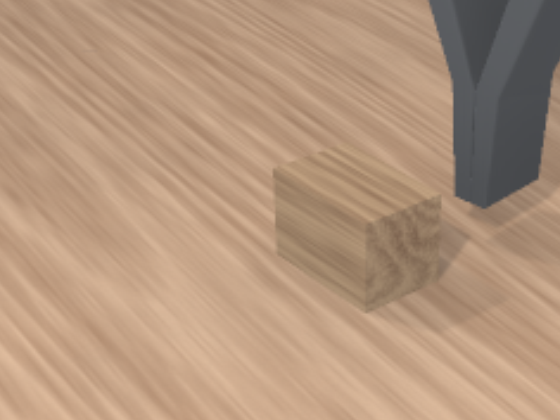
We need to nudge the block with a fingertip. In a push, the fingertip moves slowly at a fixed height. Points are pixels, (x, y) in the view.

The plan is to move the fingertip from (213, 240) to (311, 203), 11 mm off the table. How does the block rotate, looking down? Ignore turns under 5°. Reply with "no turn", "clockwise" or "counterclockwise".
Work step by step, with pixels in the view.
In the view, it goes mostly right.
The center of mass is at (356, 224).
The push's line passes above the center of mass.
Pushing right, above the center of mass, turns it clockwise.
Answer: clockwise
